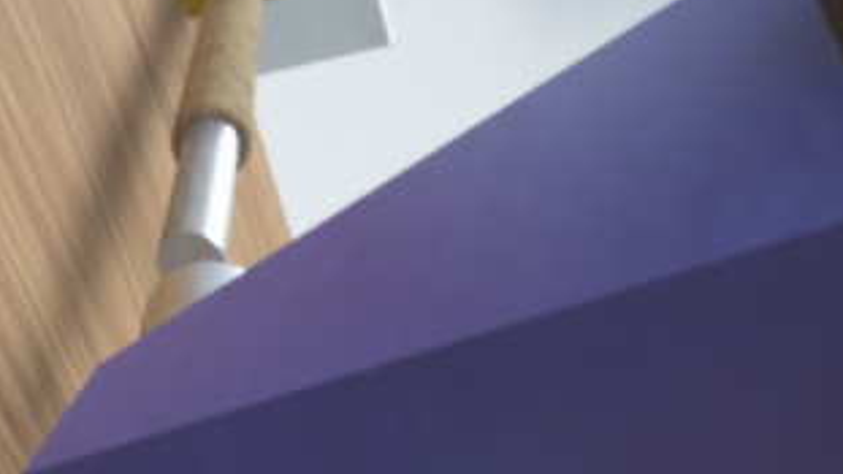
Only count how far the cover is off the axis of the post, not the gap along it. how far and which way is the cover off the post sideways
2.9 mm right
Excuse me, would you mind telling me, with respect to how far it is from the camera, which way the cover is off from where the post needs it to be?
Too near the camera
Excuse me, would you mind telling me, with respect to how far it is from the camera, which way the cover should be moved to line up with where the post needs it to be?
Farther from the camera
